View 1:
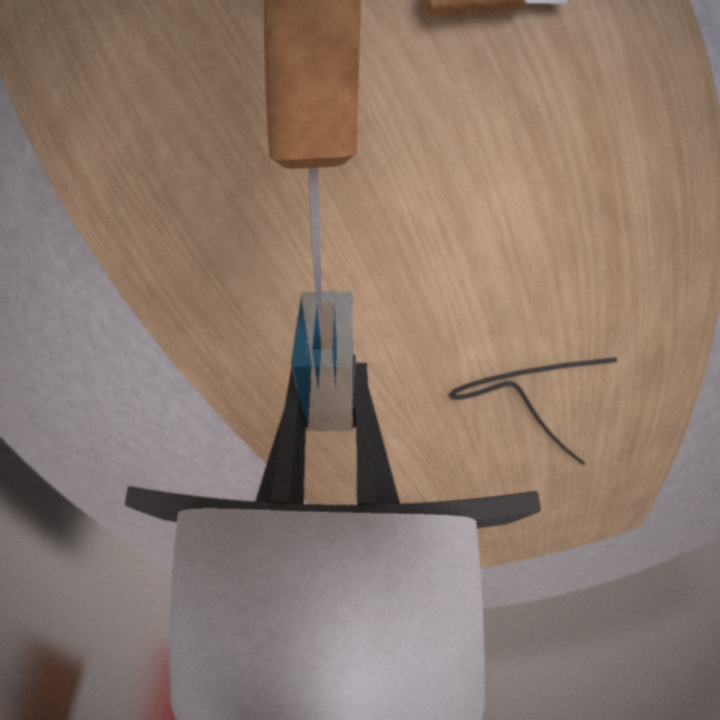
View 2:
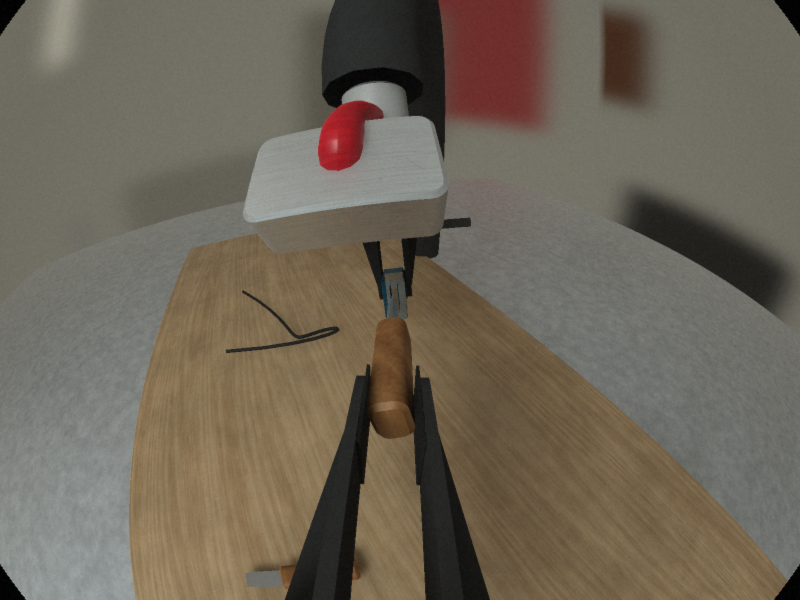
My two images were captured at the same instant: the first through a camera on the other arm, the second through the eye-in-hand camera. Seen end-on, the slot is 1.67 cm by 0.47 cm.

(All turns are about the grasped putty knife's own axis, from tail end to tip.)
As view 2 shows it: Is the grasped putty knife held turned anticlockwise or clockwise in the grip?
anticlockwise

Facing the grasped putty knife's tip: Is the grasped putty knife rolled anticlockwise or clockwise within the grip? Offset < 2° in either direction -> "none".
clockwise

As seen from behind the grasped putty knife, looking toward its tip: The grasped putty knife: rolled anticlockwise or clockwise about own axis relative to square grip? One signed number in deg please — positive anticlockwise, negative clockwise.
15.9
